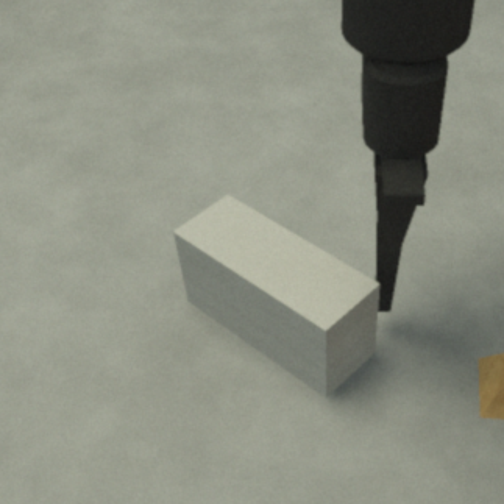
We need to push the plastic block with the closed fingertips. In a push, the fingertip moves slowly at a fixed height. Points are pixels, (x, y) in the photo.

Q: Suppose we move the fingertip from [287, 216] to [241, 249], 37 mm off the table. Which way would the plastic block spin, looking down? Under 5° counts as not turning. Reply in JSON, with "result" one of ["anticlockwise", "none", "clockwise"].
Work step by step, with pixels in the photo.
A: In the photo, it goes mostly left.
The center of mass is at [275, 293]. Projected to the push's height, it's at [274, 280].
The push's line passes above the center of mass.
Pushing left, above the center of mass, turns it counterclockwise.
Answer: {"result": "anticlockwise"}
